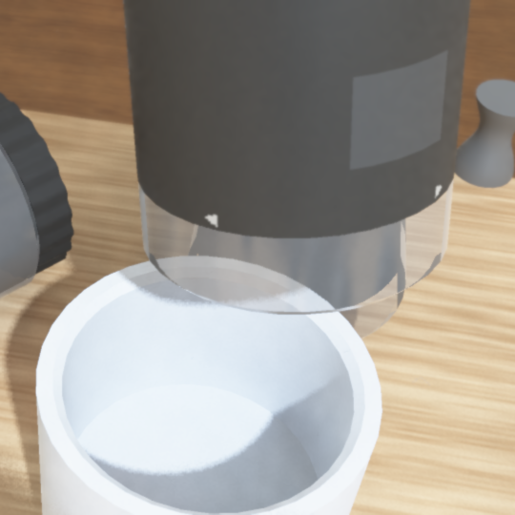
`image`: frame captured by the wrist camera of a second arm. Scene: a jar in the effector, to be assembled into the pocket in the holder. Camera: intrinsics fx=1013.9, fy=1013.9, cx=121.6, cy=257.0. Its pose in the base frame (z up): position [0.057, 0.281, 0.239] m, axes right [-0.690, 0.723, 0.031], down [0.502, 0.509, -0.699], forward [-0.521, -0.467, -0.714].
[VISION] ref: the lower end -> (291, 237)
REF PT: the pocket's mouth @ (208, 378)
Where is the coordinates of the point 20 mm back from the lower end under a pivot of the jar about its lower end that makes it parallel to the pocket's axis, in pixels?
(307, 163)
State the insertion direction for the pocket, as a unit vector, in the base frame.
[0.00, 0.00, -1.00]
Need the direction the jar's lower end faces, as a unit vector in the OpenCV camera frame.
[0.08, 0.86, 0.50]
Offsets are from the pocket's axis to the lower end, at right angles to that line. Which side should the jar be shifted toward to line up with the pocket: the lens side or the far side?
the lens side
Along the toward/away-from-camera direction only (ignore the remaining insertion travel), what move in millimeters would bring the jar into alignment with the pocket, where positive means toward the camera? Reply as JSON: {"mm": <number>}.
{"mm": 15}
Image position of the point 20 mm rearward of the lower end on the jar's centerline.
(291, 148)
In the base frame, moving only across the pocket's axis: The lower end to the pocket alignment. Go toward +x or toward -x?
+x
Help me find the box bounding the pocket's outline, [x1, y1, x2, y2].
[62, 272, 354, 508]
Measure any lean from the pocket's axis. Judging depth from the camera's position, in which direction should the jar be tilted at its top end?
Toward the camera's position
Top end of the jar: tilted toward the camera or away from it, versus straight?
Away
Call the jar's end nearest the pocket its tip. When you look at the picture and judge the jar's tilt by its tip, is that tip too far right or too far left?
The tip is too far right.
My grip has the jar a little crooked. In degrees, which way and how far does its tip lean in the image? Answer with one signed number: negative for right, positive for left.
-9.5°
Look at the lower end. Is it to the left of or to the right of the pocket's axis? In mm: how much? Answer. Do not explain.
12 mm right
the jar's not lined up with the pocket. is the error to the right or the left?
to the right
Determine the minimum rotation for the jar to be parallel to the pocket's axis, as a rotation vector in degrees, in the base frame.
[-15, 7, 0]
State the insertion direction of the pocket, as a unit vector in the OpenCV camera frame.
[-0.03, 0.70, 0.71]
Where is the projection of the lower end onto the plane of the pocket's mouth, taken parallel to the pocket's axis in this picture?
(270, 338)
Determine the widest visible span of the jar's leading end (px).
284
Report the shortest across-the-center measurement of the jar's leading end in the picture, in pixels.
138
